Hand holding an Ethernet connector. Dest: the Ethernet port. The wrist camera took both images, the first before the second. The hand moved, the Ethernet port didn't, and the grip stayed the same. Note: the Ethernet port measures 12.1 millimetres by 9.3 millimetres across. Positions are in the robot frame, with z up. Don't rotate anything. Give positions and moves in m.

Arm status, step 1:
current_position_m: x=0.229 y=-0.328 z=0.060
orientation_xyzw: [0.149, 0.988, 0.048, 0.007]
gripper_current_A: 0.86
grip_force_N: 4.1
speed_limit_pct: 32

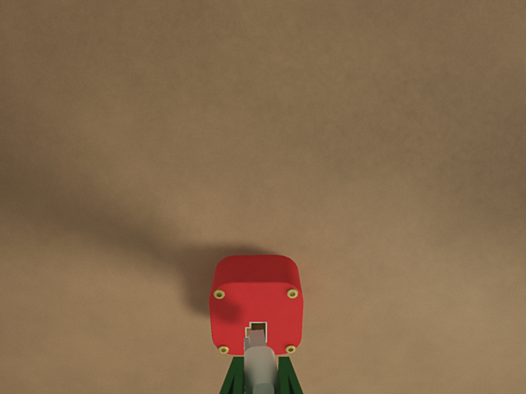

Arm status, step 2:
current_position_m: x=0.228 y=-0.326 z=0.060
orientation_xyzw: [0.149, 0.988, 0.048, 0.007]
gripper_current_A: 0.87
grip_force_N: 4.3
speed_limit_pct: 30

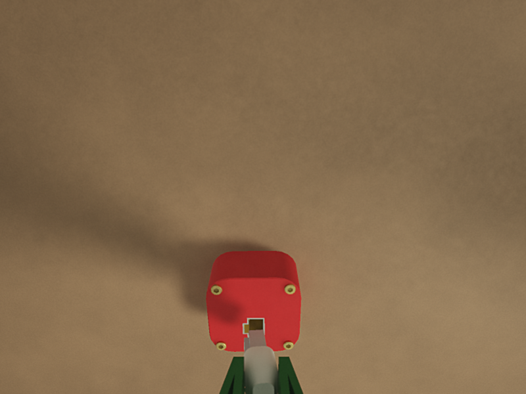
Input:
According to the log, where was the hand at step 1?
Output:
x=0.229 y=-0.328 z=0.060
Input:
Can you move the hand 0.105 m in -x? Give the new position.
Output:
x=0.123 y=-0.326 z=0.060
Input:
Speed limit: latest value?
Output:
30%
